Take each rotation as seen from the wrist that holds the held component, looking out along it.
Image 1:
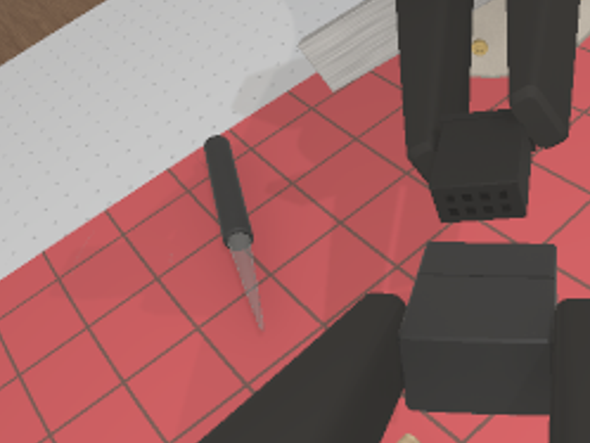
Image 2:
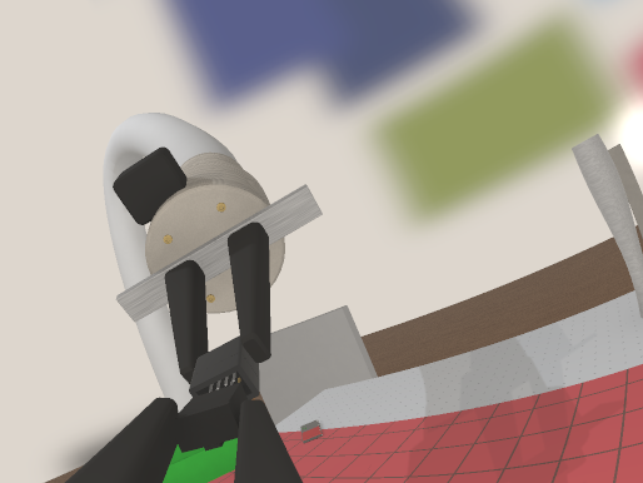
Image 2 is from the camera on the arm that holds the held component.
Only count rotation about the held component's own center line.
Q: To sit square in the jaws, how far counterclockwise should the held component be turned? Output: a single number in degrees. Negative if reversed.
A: -21
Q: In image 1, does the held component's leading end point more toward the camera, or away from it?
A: Toward
